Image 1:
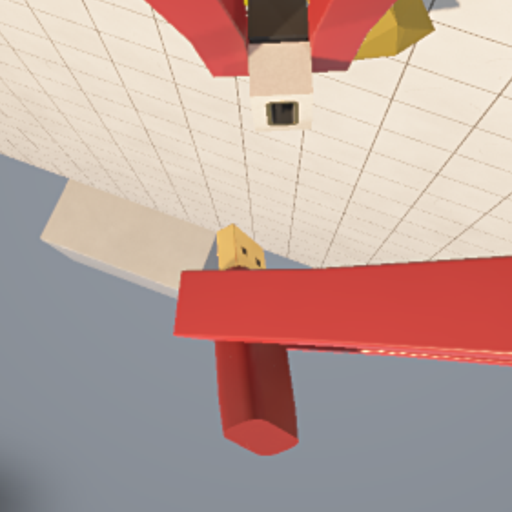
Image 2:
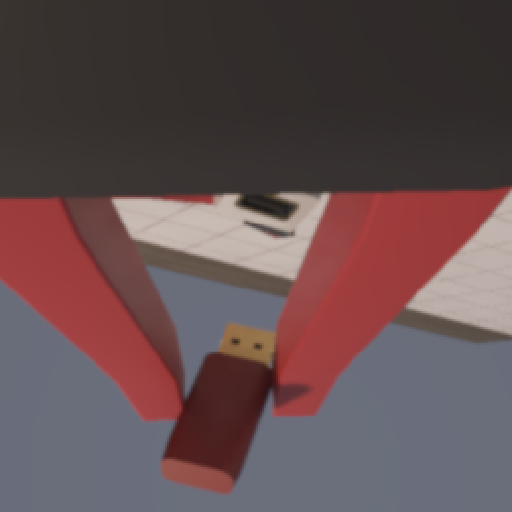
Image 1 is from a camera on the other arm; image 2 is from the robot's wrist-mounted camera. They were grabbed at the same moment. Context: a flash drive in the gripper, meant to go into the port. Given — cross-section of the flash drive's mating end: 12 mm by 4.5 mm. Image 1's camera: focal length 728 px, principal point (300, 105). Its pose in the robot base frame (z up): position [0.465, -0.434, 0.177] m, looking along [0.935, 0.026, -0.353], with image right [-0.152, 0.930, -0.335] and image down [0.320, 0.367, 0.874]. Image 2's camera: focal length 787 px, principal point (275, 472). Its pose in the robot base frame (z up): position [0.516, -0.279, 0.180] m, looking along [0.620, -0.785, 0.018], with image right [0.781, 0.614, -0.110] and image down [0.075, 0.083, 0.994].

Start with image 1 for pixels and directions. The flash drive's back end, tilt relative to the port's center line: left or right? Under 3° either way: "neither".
right

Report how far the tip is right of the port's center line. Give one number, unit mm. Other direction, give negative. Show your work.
Tip at (240, 239), port at (282, 113)
Gap along the axis ≈ 29.2 mm
Pushed straight in, it lands at (237, 116)
Its miss has a component of 45.4 px left
Scale that way ≈ 4.3 px/mm
Offset = 45.4 / 4.3 = 10.6 mm
So: -10.6

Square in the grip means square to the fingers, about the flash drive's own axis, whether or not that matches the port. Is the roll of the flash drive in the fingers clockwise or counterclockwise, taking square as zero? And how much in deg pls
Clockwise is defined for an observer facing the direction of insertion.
clockwise, 1°

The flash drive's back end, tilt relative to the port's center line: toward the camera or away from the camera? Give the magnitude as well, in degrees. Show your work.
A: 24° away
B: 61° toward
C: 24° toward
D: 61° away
If it were straight, the flash drive would be seen about 77° from end-on
It's seen about 53° from end-on
Its back end leans 77 - 53 = 24° toward the camera, so its tip points away from the camera
So: C

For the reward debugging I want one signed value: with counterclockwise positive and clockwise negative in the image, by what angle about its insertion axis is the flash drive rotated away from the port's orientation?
28°
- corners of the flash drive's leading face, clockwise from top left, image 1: (215, 231), (233, 222), (263, 248), (246, 256)
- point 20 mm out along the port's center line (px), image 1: (286, 196)
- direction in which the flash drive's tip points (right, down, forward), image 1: [-0.15, -0.67, 0.73]
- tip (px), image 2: (253, 333)
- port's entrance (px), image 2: (267, 205)
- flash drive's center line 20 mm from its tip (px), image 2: (229, 395)
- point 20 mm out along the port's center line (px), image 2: (272, 277)
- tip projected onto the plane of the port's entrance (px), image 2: (246, 230)

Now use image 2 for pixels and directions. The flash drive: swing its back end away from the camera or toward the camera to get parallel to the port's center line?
away

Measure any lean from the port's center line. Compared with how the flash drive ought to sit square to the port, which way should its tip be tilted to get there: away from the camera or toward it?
Toward it
